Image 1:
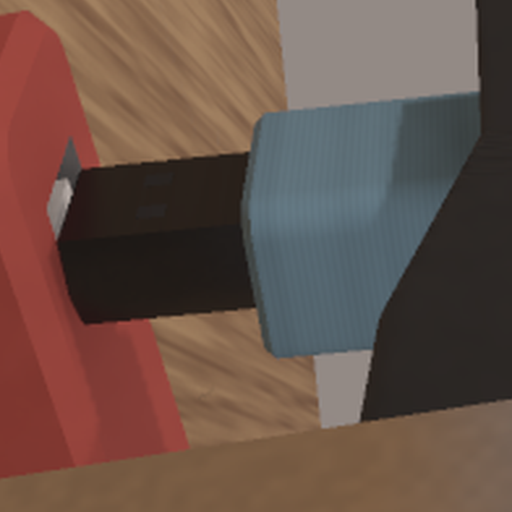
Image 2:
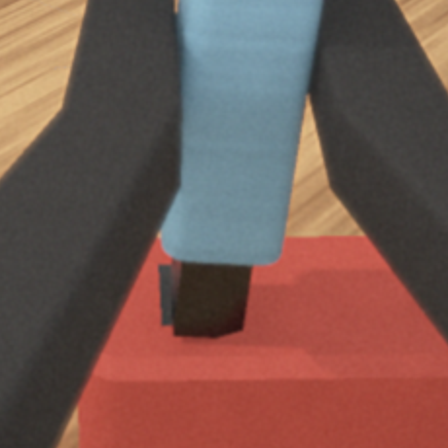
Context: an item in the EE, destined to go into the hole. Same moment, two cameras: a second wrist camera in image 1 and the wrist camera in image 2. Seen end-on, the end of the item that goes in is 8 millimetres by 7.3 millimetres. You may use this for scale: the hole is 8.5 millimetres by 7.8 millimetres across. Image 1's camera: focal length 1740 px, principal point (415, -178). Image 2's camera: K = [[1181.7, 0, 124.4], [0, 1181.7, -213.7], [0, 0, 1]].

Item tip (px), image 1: (77, 251)
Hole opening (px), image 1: (74, 218)
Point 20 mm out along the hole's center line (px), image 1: (373, 169)
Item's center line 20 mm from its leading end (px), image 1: (385, 221)
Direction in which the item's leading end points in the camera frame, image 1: [-0.99, 0.11, 0.05]
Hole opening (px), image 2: (195, 293)
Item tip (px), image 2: (205, 309)
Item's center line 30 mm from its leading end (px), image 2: (237, 69)
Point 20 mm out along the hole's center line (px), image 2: (200, 140)
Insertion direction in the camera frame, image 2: [0.00, 0.93, 0.38]
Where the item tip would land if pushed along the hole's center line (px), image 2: (205, 311)
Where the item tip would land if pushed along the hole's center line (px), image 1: (71, 252)
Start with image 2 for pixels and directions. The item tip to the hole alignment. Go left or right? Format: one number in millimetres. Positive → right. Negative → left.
-1
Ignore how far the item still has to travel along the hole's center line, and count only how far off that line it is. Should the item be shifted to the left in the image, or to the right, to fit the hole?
It should be shifted to the left.
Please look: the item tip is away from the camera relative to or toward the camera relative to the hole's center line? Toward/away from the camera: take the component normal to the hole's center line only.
Toward
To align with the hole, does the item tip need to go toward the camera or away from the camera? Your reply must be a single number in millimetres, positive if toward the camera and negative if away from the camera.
-2
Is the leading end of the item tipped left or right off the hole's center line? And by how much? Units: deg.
Left, 4 degrees
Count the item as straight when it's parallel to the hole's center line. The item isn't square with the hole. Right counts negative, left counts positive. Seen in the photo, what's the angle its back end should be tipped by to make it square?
4°
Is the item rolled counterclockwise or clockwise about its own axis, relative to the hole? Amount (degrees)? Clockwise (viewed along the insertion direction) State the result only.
Clockwise, 1 degree
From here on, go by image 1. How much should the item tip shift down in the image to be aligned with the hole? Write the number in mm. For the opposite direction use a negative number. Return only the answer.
-2
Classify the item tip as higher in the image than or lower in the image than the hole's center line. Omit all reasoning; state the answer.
Lower
